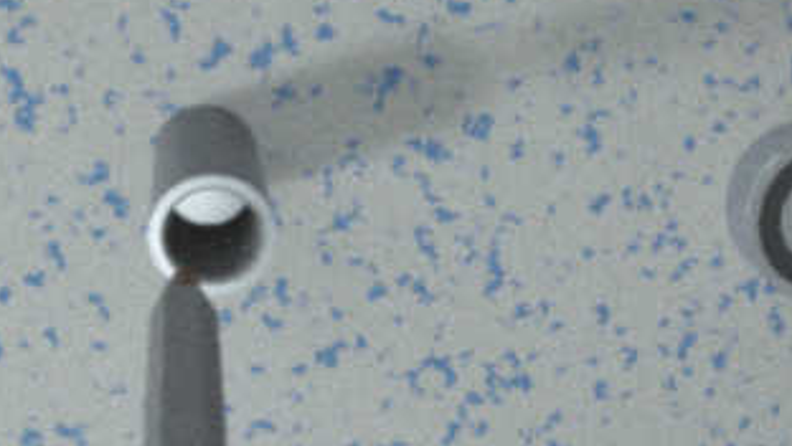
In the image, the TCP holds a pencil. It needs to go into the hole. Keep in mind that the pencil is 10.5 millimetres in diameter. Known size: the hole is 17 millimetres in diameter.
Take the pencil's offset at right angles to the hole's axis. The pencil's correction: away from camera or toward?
Toward the camera.
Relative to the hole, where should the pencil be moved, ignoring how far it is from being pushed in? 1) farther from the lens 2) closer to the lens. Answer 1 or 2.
2
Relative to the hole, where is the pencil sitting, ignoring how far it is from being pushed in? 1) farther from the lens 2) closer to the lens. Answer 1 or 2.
1
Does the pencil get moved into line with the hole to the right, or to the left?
right
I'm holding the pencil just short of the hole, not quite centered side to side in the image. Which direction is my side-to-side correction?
Rightward.
